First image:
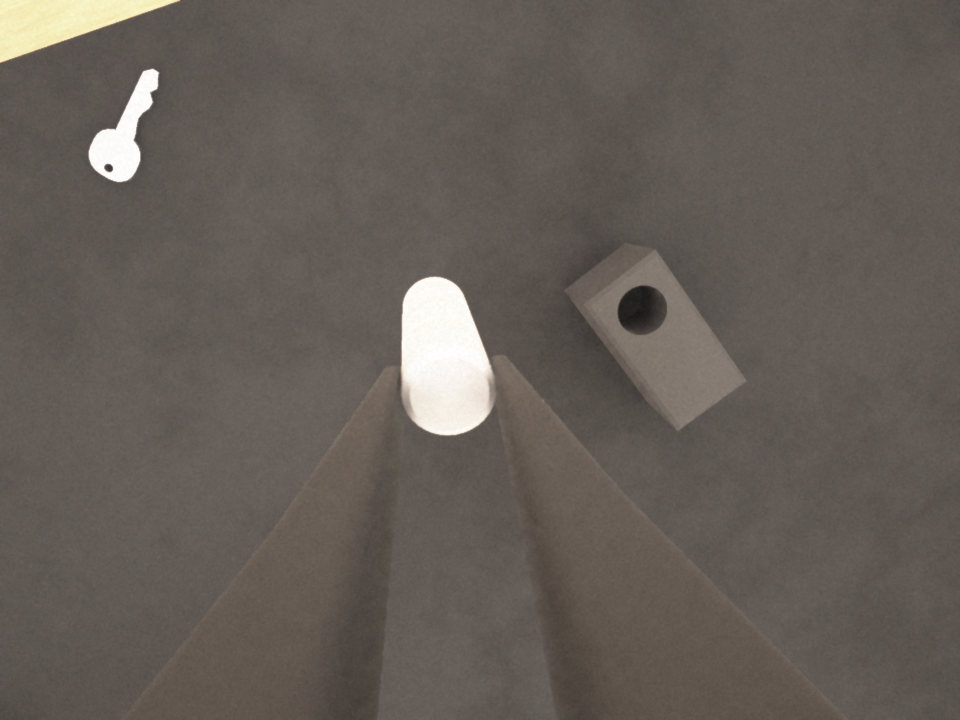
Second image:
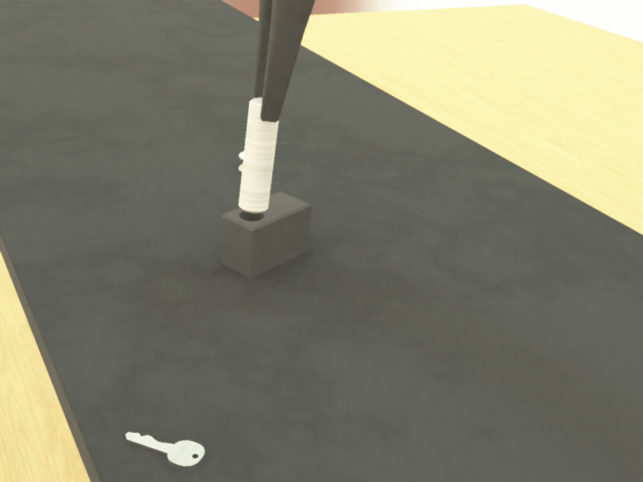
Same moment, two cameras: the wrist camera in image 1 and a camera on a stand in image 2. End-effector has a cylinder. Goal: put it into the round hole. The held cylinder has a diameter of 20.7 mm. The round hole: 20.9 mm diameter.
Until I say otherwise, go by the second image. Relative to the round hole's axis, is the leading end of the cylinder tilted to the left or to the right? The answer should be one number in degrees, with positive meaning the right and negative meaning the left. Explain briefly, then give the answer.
Leading end at (253, 208)
50 mm back along its center line: (260, 140)
If it were straight, that would be at (255, 141)
The difference has a component of 5.7 px to the right
At about 1.48 px/mm, that's 5.7 / 1.48 = 3.9 mm
Its rear end leans asin(3.9 / 50) = 4° that way, so its leading end points to the left
Answer: -4
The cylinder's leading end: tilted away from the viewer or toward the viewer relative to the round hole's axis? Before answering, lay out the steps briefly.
Leading end at (253, 208)
50 mm back along its center line: (260, 140)
If it were straight, that would be at (255, 141)
The difference has a component of 1.9 px away from the viewer
At about 0.54 px/mm, that's 1.9 / 0.54 = 3.5 mm
Its rear end leans asin(3.5 / 50) = 4° that way, so its leading end points toward the viewer
Answer: toward
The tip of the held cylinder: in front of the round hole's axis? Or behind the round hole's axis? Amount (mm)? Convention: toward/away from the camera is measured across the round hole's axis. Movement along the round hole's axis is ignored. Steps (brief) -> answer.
The second image: leading end at (253, 208), round hole at (251, 215)
The first image: leading end at (434, 307), round hole at (642, 310)
Let g be the gap along the axis, d the offset away from the second image's camera, and s the offset to the right in the second image
s ≈ 1.0 mm
In the second image it looks 5.0 mm out along the axis: 0.9 g + 0.45 d = 5.0
In the first image it looks -58.8 mm out along the axis: 0.34 g + 0.88 d + 0.33 s = -58.8
Solving: g = 48.5 mm, d = -85.9 mm
Answer: in front, 85.9 mm
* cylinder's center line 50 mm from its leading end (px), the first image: (442, 354)
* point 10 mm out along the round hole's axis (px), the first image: (650, 314)
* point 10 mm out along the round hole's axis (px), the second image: (251, 204)
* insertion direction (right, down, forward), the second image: [-0.07, 0.88, 0.47]
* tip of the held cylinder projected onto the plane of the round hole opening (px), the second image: (251, 267)
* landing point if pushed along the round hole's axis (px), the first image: (436, 288)
